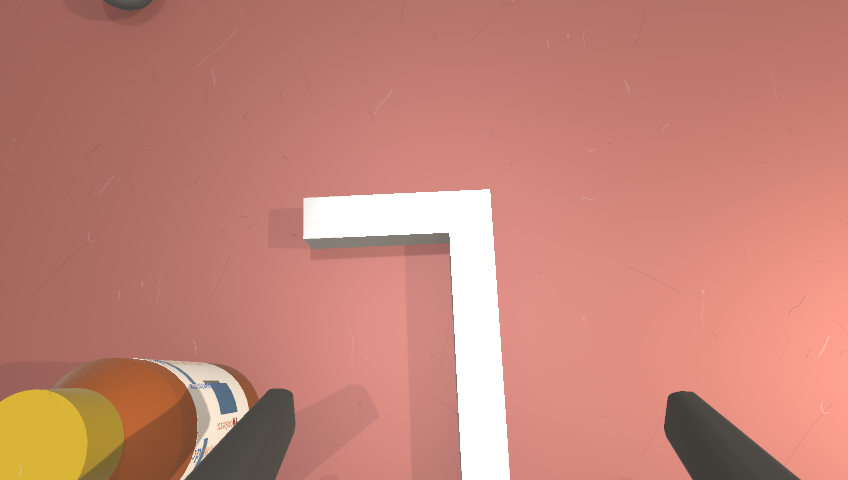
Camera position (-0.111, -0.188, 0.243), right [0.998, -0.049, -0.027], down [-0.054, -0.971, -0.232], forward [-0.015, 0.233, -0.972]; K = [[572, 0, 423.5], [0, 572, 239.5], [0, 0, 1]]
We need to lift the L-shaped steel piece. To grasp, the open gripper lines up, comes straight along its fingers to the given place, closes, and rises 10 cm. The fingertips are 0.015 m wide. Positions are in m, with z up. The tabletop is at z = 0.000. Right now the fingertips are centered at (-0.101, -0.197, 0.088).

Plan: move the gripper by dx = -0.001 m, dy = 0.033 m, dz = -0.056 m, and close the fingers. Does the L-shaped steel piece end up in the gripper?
No.

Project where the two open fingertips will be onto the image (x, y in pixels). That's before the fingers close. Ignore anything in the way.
(330, 309) and (592, 310)

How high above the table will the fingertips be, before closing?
0.032 m
